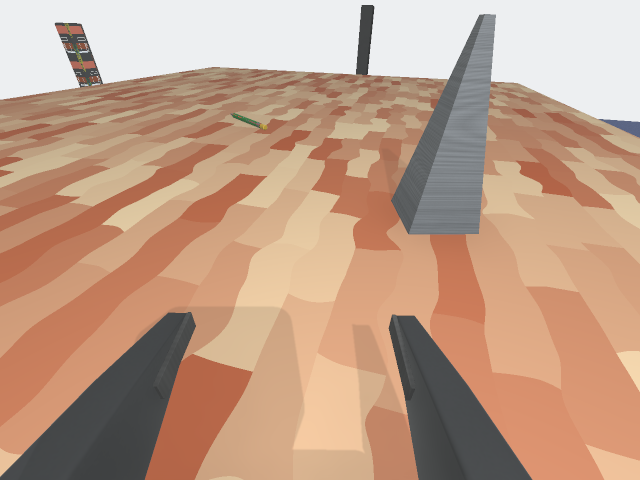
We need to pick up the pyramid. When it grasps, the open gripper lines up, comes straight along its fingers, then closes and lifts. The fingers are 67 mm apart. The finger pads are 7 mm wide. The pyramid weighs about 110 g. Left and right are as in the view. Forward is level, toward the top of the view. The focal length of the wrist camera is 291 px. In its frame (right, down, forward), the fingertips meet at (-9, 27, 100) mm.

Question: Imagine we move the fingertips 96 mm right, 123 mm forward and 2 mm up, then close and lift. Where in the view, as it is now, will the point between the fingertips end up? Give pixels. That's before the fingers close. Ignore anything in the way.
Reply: (445, 175)

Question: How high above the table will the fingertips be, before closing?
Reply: 38 mm

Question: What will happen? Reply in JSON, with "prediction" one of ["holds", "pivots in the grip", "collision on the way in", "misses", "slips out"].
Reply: {"prediction": "holds"}
